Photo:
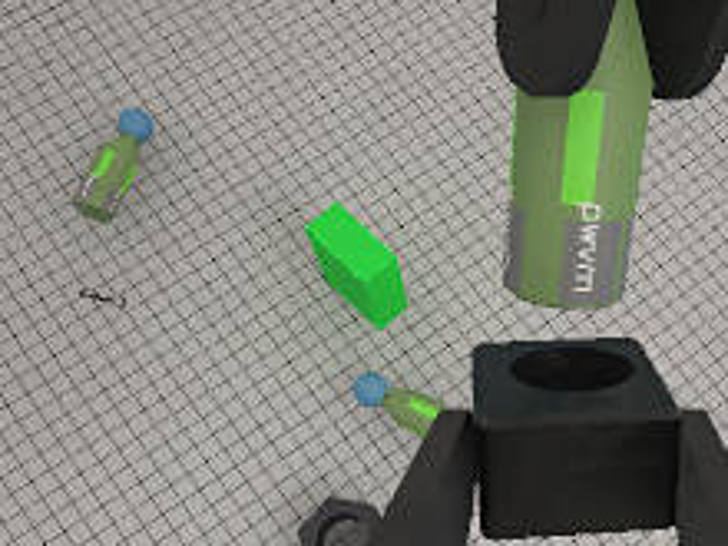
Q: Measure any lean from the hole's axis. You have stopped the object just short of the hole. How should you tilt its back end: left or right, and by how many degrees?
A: Left, 6°

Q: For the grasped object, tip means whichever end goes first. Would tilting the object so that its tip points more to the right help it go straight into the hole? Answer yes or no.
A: yes

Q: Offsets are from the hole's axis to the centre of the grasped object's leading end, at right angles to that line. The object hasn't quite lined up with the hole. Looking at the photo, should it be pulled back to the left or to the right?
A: It should be pulled back to the right.

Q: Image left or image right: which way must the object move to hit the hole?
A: Image right

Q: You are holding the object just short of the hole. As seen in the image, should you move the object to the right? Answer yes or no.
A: Yes
